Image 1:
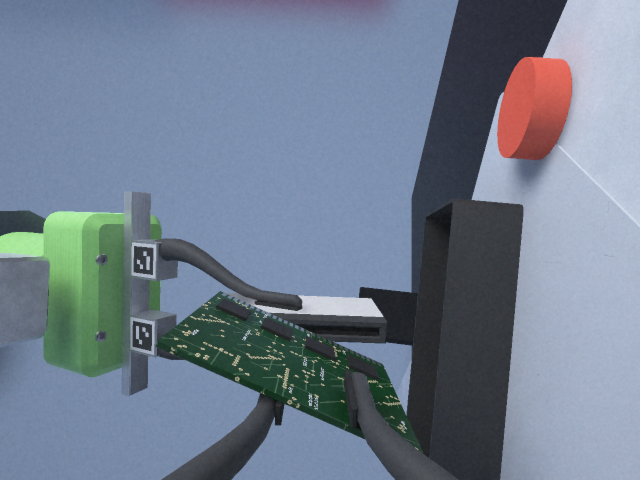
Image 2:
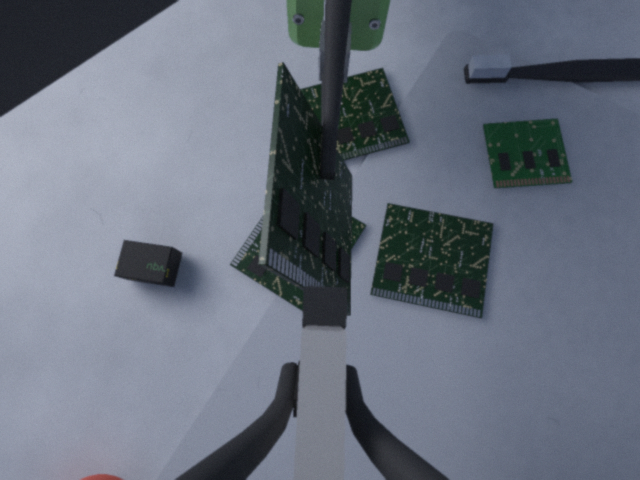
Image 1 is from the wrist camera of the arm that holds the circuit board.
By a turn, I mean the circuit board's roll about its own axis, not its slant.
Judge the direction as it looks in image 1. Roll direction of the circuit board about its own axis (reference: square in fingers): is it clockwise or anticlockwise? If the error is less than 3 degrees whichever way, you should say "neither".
Clockwise

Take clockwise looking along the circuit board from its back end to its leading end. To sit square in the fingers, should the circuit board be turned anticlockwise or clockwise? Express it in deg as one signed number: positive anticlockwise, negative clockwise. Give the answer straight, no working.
22.3

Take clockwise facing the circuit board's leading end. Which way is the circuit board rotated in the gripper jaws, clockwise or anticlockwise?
Anticlockwise

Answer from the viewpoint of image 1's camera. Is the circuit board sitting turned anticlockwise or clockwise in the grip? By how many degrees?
22.3 degrees clockwise
